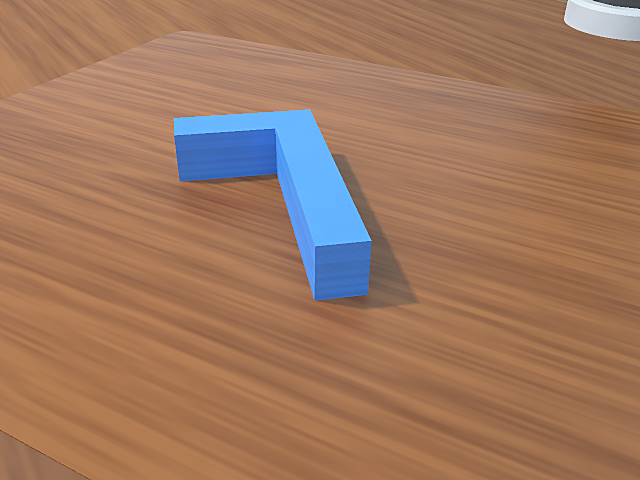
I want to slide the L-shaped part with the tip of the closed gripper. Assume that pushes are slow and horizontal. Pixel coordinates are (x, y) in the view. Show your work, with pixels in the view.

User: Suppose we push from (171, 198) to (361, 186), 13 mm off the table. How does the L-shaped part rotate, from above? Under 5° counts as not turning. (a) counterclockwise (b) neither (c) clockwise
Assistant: Center of mass: (285, 176)
Looking along the push, its line passes 16 mm right of the center of mass.
Pushing on the right turns it counterclockwise.
Answer: a
